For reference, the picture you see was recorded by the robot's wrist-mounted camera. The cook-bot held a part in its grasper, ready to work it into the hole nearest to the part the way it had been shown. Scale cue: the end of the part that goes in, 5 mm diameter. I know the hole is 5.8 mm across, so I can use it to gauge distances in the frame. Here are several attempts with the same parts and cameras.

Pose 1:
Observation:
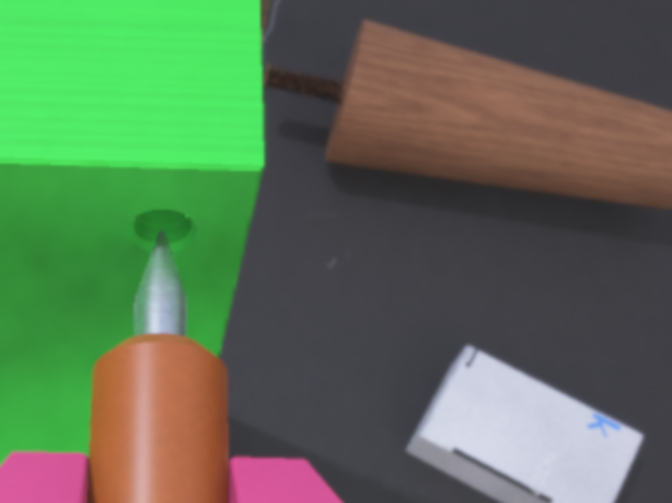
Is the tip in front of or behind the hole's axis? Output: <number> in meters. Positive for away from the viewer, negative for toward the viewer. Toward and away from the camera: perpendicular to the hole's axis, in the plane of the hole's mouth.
0.0000

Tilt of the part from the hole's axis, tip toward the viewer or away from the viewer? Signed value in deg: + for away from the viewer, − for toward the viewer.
0

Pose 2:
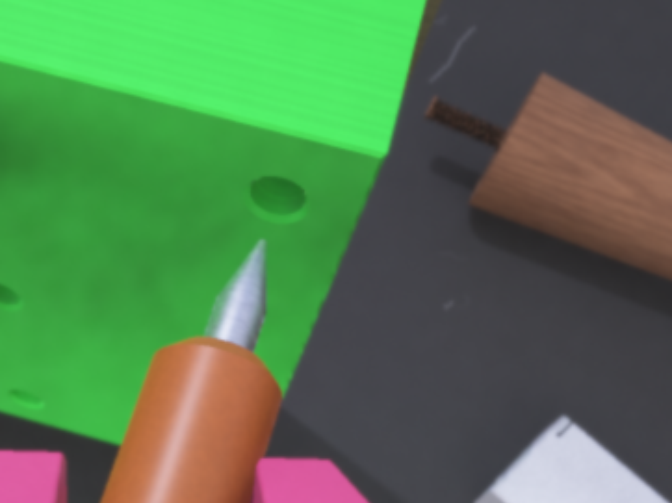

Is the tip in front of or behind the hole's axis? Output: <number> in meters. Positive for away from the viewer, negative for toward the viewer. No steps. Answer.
-0.0021

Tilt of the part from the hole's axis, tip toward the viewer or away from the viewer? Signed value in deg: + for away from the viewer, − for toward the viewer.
-2
